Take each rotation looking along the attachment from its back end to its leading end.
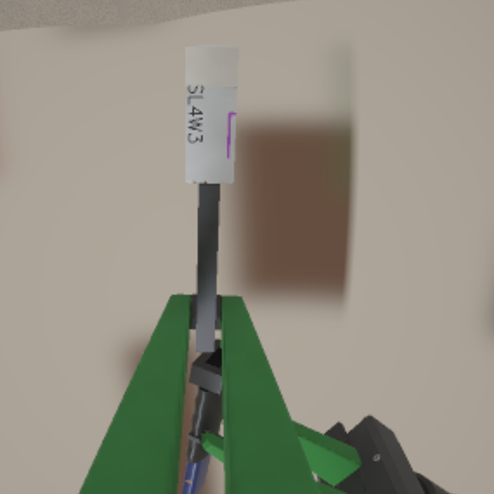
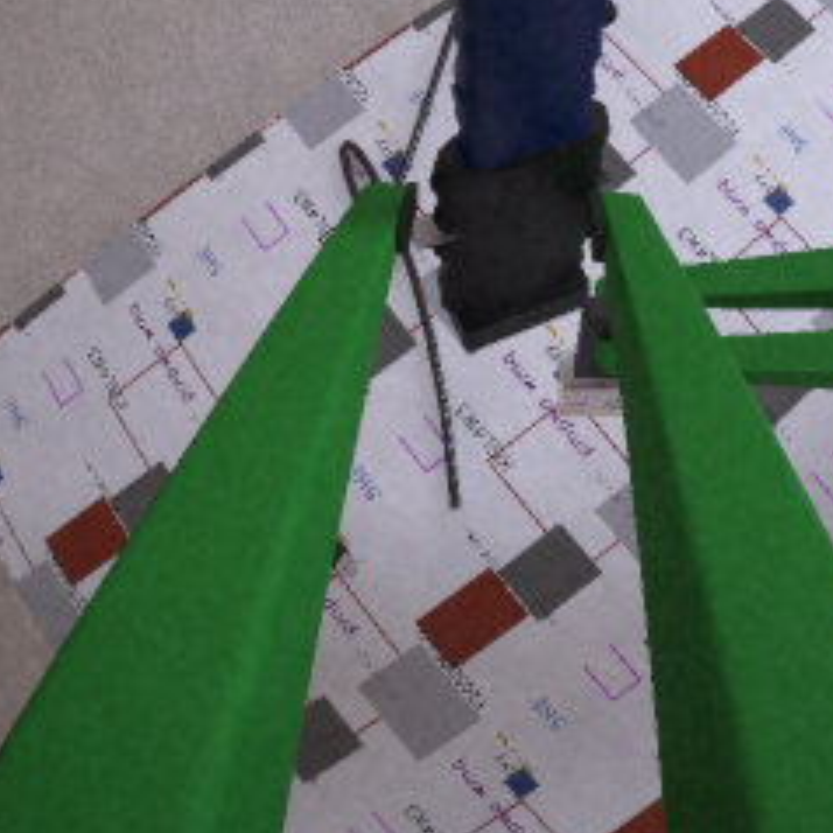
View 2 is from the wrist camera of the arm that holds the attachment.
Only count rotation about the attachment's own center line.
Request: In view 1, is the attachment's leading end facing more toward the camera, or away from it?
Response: toward

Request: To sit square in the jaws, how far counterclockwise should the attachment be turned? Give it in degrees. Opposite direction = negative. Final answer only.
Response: -26.0

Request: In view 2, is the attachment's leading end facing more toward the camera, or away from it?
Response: away

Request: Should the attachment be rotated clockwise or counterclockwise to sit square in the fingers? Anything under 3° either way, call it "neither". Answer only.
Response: clockwise
